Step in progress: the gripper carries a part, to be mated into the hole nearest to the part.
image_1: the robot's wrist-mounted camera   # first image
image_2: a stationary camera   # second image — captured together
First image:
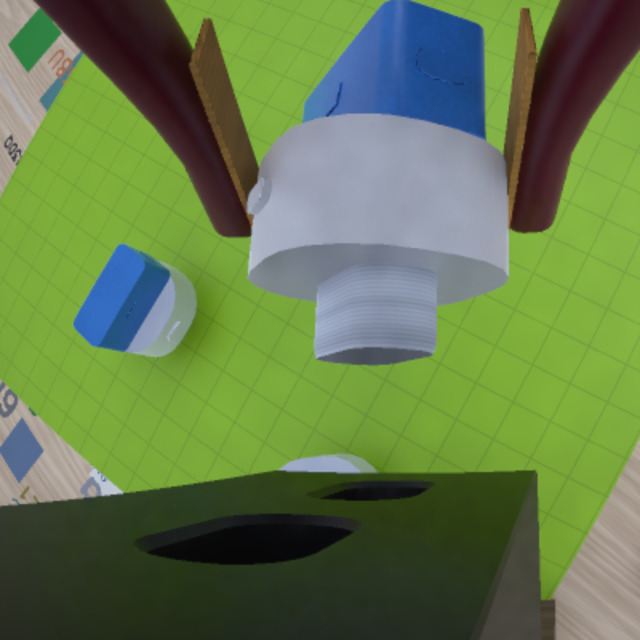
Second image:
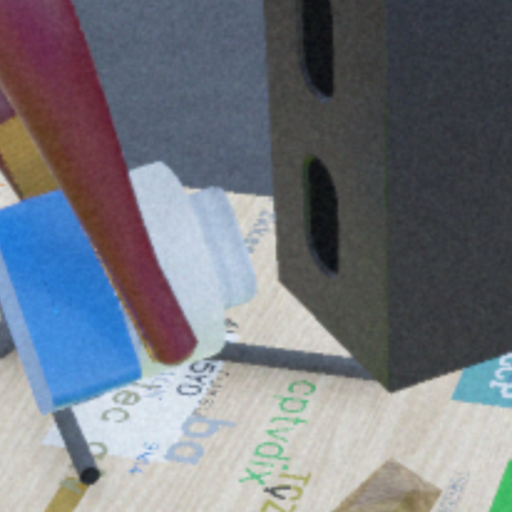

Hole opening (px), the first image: [374, 489]
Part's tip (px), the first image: [371, 357]
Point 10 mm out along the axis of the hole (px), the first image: [372, 413]
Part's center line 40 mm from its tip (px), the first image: [384, 87]
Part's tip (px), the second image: [235, 243]
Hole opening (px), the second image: [320, 216]
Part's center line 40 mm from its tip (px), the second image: [28, 311]
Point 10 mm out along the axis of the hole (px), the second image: [271, 231]
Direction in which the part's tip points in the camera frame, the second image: [0.92, -0.33, 0.21]
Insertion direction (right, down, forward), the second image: [0.91, -0.32, 0.27]
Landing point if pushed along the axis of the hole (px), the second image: [320, 216]
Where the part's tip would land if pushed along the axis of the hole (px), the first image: [374, 489]

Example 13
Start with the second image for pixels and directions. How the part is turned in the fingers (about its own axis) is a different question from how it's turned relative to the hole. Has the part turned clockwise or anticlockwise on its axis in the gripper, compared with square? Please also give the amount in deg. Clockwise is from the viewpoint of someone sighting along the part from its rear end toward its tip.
Anticlockwise, 29°

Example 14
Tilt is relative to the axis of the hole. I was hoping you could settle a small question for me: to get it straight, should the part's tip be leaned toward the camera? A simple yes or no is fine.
No

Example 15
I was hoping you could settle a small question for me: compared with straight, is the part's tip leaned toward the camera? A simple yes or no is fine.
Yes

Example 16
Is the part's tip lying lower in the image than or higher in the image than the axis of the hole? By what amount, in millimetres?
0.0 mm

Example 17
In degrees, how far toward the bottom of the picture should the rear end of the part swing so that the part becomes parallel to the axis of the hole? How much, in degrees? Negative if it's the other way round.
-1

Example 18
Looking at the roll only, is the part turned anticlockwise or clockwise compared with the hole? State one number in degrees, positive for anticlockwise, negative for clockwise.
39

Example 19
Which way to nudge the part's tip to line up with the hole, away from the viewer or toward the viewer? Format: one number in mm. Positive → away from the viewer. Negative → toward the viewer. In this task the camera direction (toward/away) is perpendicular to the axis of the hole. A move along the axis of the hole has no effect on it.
0.0

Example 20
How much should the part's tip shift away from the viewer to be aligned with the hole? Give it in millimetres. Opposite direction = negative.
0.0

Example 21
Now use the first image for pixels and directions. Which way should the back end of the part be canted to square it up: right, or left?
It should be canted left.
